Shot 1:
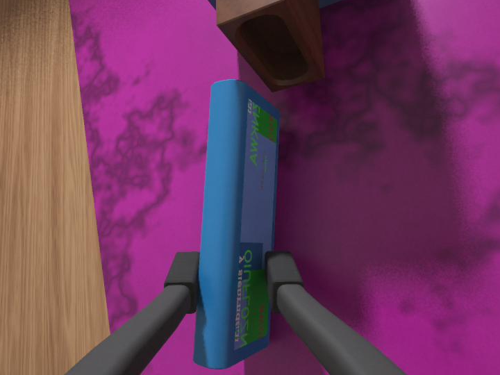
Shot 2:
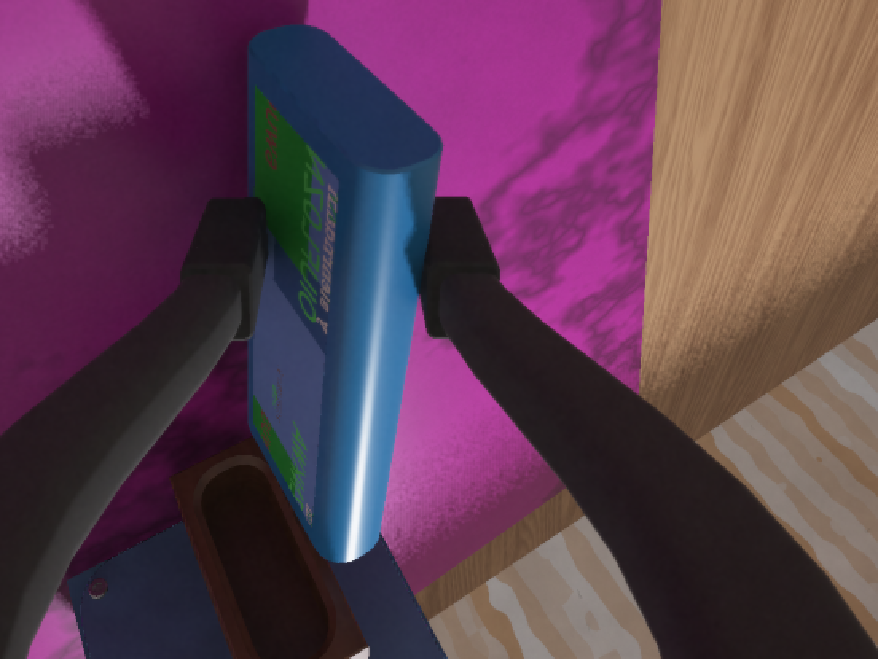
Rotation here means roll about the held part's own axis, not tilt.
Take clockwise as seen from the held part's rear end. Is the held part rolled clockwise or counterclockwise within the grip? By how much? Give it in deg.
Counterclockwise, 30.4 degrees
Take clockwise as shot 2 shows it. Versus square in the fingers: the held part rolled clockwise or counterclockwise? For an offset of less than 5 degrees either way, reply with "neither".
Counterclockwise
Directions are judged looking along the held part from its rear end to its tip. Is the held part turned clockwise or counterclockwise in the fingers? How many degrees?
Counterclockwise, 30.4 degrees
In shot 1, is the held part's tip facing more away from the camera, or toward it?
Away
